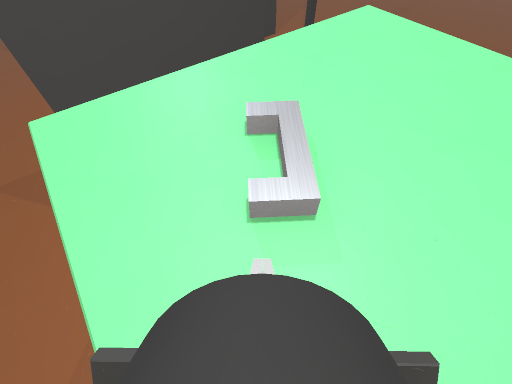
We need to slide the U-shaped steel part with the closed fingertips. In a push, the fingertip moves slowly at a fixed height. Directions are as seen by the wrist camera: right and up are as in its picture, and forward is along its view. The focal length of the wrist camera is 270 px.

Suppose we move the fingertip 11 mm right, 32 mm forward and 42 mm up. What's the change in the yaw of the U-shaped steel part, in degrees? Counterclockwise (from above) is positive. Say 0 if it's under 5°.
0
